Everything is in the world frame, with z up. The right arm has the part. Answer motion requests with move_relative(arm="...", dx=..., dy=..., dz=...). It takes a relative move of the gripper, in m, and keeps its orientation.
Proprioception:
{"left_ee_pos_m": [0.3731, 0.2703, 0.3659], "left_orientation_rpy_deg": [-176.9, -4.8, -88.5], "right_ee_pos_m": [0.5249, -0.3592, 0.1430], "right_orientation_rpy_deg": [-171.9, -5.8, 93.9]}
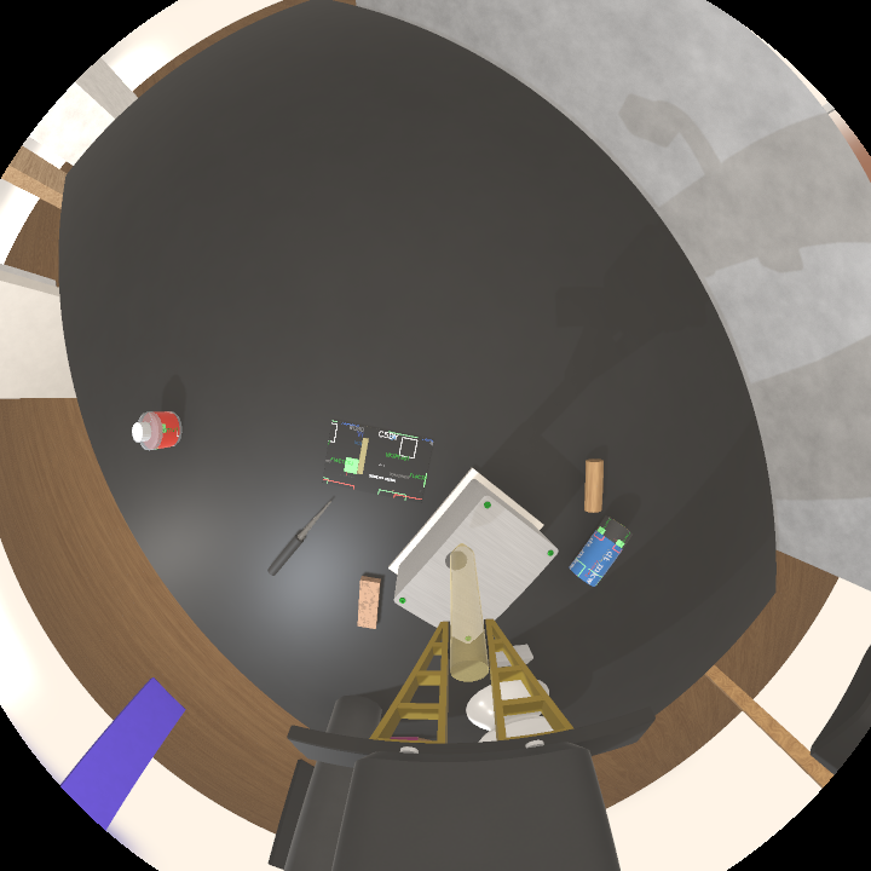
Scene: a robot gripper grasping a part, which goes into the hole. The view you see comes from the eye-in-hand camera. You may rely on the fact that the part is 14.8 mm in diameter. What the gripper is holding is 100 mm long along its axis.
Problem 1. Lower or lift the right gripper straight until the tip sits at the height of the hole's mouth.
move_relative(arm="right", dx=0.0000, dy=0.0000, dz=-0.0121)
